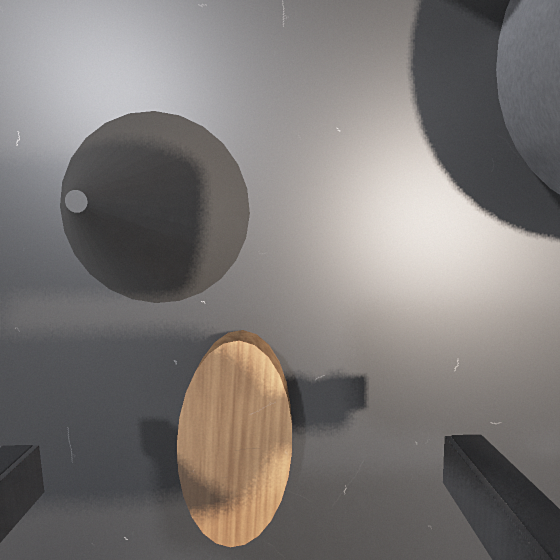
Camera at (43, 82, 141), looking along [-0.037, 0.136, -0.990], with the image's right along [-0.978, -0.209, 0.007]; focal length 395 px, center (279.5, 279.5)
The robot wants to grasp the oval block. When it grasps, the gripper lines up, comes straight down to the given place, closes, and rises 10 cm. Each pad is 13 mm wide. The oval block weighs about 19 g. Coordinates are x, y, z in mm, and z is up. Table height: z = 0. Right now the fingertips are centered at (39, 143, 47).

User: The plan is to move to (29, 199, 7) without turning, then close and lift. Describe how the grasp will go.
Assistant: A finger catches its edge, and pushes it aside.

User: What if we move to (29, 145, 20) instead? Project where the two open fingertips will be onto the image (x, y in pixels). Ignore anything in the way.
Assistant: (121, 427) and (437, 420)

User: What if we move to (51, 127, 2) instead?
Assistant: (88, 345) and (372, 338)

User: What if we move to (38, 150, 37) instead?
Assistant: (64, 470) and (426, 462)

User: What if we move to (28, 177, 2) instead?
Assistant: (130, 481) and (400, 474)

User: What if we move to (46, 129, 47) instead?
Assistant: (19, 410) and (429, 401)

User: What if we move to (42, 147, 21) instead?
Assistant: (78, 426) and (397, 418)
